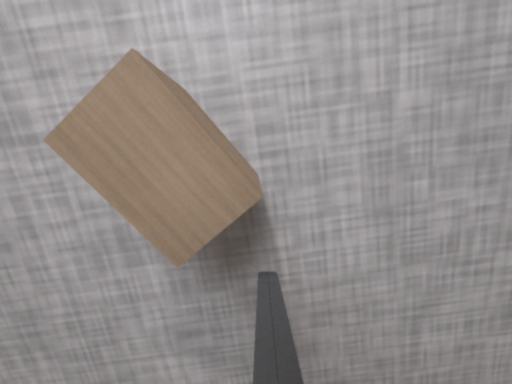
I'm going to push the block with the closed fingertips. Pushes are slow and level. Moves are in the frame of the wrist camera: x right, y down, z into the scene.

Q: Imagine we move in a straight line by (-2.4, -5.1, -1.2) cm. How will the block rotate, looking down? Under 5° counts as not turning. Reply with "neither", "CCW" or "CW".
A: CCW
